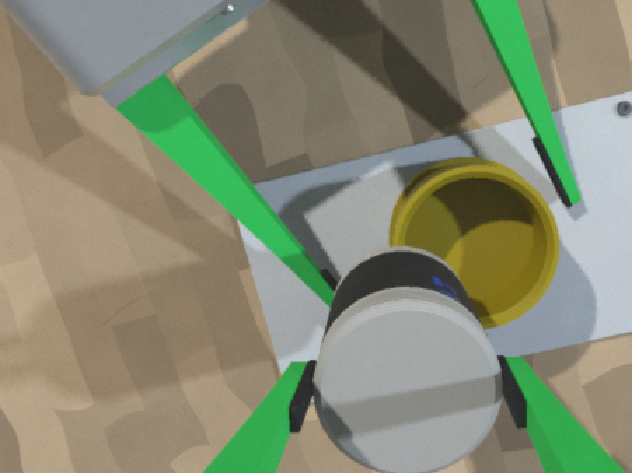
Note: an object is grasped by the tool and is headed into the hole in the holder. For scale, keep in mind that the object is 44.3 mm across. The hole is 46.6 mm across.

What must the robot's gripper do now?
Swing the object's tail end 2° left and 3° toward the top of the picture, pivoting on its leading end. Move the object 24.5 mm right and 20.0 mm toward the top of the picture. Then slide it straight in.

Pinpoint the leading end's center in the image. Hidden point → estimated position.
(399, 311)

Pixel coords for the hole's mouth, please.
(475, 249)

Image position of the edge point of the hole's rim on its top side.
(477, 177)

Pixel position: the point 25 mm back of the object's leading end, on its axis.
(402, 336)

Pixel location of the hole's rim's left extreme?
(404, 249)

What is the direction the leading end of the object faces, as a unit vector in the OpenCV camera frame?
[-0.02, -0.24, 0.97]

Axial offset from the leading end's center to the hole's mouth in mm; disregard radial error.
Hard to tell when looking along the axis: about 0 to 16 mm. A side view would help.

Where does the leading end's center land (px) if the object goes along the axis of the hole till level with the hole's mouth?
(400, 309)

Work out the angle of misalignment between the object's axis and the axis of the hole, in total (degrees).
3
